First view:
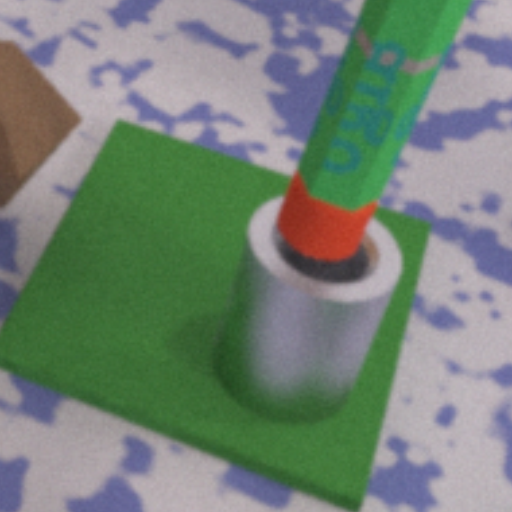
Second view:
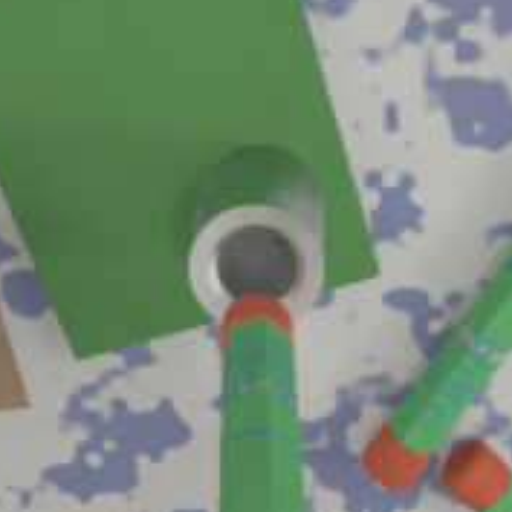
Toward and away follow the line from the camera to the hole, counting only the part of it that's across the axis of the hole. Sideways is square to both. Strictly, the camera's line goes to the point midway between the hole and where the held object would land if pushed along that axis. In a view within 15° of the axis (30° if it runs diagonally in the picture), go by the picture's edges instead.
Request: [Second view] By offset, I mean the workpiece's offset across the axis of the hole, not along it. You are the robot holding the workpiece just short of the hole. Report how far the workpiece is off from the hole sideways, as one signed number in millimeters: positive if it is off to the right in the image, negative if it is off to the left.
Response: +0.6 mm
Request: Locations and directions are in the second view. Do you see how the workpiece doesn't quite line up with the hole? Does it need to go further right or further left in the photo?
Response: It needs to go further left.
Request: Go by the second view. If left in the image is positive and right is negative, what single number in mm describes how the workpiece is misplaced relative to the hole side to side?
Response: -0.6 mm
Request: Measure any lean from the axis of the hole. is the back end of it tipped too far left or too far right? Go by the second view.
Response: right
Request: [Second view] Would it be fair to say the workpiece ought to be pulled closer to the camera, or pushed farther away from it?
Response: pulled
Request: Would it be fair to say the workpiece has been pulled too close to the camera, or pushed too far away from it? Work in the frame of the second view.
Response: pushed
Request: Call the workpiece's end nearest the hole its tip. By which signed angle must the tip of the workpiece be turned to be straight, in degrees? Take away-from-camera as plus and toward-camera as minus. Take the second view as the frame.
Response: -3°
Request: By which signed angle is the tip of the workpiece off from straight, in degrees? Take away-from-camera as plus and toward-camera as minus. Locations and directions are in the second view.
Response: +3°
